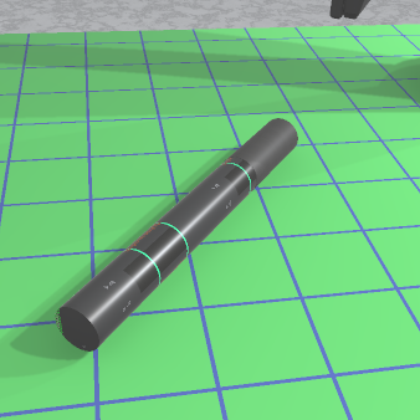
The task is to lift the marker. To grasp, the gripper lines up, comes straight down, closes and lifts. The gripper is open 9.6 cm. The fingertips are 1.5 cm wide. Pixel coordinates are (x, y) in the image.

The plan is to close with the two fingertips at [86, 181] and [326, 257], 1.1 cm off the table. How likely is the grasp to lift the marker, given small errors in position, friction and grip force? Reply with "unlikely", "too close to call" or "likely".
too close to call
